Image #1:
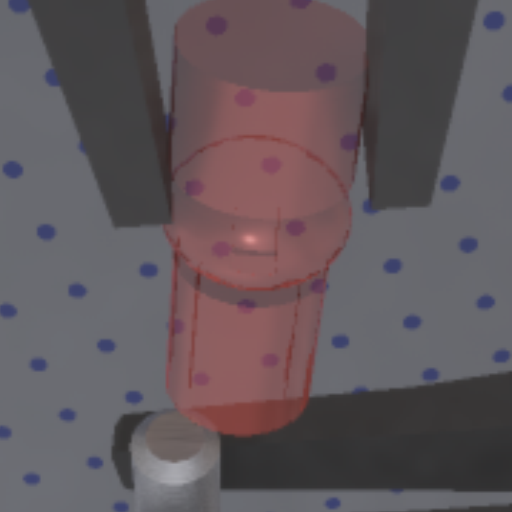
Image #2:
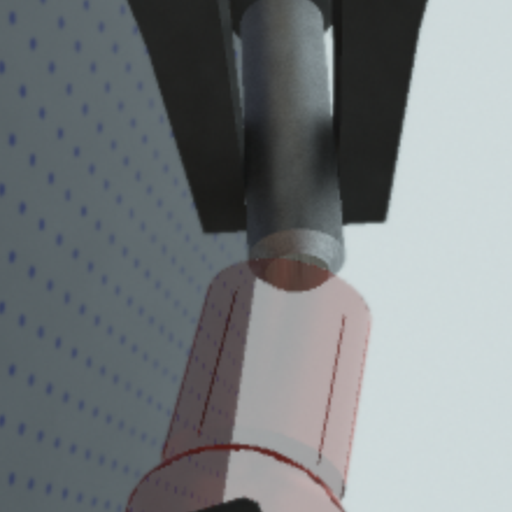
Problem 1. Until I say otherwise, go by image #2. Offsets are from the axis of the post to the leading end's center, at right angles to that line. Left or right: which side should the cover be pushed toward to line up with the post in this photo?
right
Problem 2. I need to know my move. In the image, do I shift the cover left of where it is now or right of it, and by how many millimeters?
Right of it, 1 mm
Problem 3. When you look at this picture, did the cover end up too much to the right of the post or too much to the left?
left
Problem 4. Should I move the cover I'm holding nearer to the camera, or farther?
I should move it farther.
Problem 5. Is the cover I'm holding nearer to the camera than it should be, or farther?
It's nearer than it should be.
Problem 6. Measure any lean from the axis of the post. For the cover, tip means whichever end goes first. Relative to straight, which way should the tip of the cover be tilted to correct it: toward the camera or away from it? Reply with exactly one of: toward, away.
toward
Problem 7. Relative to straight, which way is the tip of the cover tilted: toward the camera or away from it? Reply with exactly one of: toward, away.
away
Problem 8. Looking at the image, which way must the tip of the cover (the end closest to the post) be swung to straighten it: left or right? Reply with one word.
left
